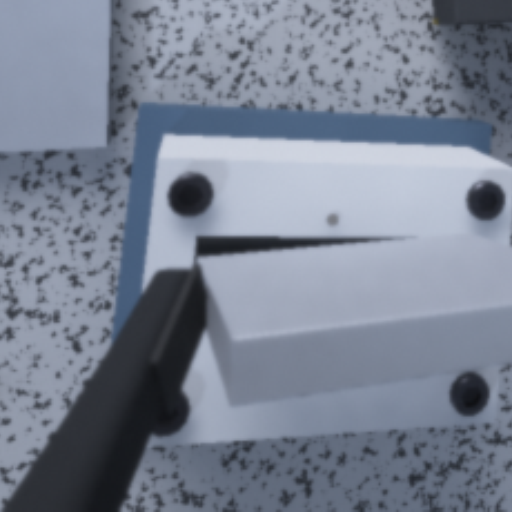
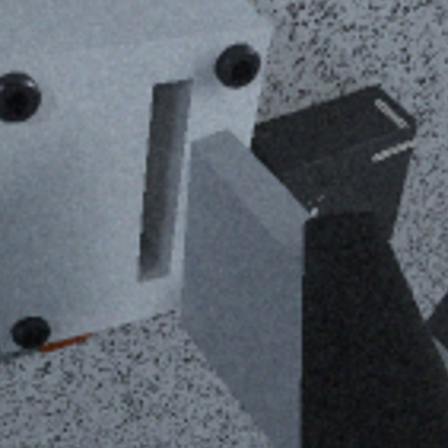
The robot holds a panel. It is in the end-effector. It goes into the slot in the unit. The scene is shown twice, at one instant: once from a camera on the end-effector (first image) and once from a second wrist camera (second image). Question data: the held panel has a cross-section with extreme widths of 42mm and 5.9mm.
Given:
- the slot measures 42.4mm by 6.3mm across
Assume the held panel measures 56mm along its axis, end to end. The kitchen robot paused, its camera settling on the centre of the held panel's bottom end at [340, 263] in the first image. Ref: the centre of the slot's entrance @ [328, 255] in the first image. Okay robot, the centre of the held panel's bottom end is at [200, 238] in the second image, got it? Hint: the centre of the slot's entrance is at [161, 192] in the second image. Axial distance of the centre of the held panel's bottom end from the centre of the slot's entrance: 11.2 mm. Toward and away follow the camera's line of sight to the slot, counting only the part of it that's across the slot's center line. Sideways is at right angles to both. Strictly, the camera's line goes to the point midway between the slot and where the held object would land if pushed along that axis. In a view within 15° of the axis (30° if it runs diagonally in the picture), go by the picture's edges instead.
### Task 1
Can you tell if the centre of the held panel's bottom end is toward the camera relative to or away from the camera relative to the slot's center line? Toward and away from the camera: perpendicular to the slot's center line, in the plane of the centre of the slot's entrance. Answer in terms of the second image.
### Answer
Away
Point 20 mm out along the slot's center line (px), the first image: [348, 289]

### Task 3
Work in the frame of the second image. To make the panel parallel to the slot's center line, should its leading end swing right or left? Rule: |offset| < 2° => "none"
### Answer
Right

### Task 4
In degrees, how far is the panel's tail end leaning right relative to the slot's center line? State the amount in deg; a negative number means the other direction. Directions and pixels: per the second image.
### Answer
5
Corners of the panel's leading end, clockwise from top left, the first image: [197, 257], [467, 232], [468, 269], [196, 299]

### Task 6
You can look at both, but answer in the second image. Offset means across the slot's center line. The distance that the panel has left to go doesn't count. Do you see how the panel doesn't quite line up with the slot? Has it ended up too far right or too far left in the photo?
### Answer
It's ended up too far right.

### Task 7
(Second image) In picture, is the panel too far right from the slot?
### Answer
Yes
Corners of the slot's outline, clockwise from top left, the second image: [153, 84], [193, 78], [169, 276], [137, 284]
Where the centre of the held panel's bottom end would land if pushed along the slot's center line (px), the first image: [330, 246]

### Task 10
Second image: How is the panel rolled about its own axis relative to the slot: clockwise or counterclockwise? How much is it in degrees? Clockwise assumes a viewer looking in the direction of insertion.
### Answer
Counterclockwise, 5°

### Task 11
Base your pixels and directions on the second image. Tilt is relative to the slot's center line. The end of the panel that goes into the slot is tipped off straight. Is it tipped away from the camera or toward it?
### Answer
toward
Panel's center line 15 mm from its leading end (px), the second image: [257, 309]
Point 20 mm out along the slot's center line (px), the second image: [217, 282]
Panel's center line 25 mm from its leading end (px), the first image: [379, 289]
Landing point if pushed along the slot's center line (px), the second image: [170, 191]
